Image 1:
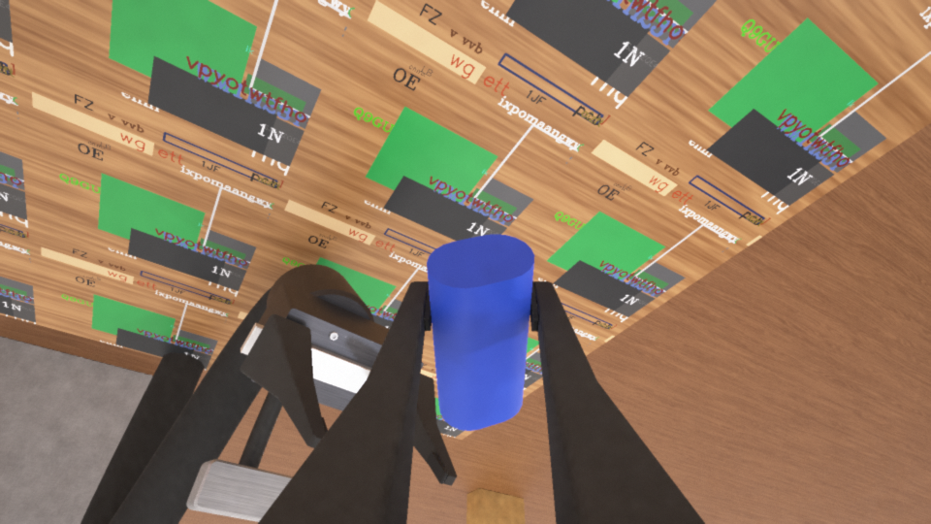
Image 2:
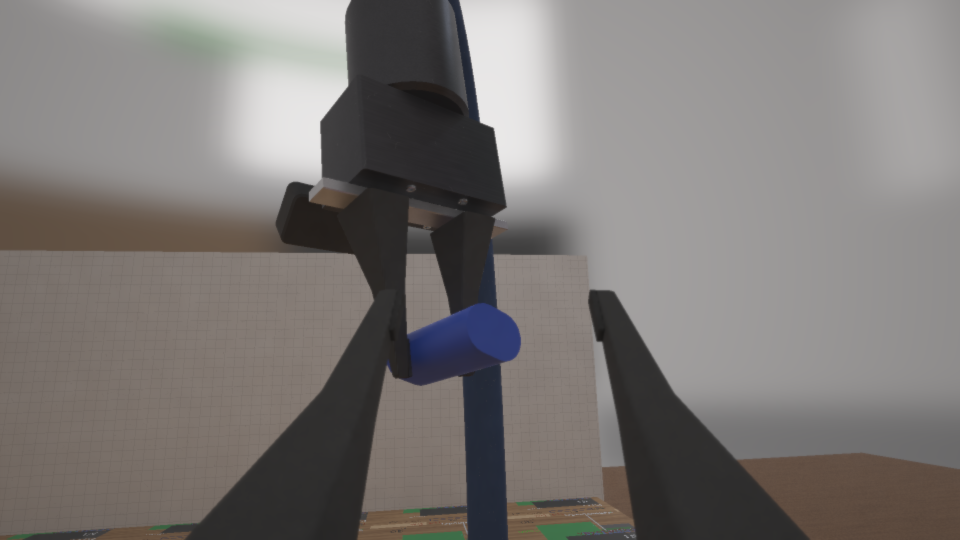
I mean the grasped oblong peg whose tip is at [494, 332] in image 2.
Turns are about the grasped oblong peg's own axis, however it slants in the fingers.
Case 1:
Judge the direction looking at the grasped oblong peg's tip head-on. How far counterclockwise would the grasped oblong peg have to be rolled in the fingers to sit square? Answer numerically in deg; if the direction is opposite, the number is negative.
20
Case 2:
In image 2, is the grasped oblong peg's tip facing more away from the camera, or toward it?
Toward
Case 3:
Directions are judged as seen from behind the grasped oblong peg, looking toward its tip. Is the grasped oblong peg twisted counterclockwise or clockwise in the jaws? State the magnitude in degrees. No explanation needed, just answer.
20° counterclockwise
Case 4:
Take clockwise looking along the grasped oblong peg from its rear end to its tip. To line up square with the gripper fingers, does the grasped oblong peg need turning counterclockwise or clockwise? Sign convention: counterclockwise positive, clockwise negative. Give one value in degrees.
-20
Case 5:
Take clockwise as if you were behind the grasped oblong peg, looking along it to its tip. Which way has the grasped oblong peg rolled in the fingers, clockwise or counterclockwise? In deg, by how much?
20° counterclockwise
